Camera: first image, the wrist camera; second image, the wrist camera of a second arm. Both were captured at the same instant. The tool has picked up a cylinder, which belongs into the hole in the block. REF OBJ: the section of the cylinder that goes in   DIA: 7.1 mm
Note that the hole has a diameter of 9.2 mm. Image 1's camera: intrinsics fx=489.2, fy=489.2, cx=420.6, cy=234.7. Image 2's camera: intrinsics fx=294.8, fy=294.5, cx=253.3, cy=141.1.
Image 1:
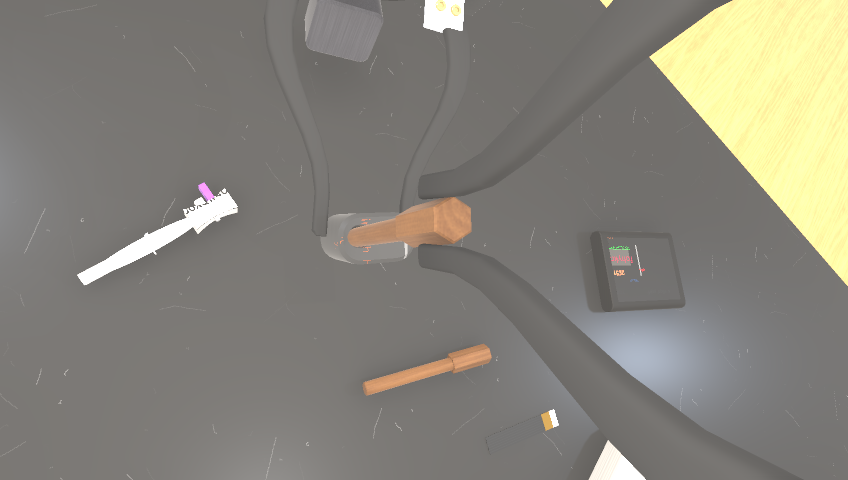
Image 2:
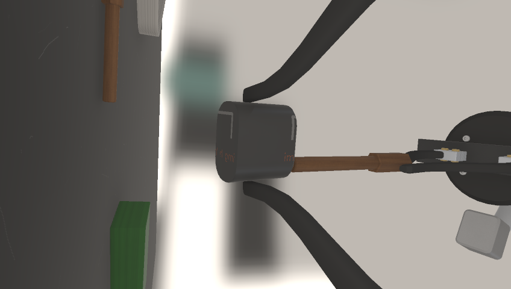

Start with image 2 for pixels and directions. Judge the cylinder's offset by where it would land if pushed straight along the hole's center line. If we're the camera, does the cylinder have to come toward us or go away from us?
toward us

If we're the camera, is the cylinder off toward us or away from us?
away from us

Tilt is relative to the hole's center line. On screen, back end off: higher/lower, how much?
Lower, 2°

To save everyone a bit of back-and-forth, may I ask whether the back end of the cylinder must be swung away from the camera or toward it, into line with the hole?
Away

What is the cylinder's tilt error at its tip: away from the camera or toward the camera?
The tip is off by 5° away from the camera.

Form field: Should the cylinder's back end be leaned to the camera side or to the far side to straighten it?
The back end should be leaned 5° to the far side.

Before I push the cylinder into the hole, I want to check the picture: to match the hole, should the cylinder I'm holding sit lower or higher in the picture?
higher

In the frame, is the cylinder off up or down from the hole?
down
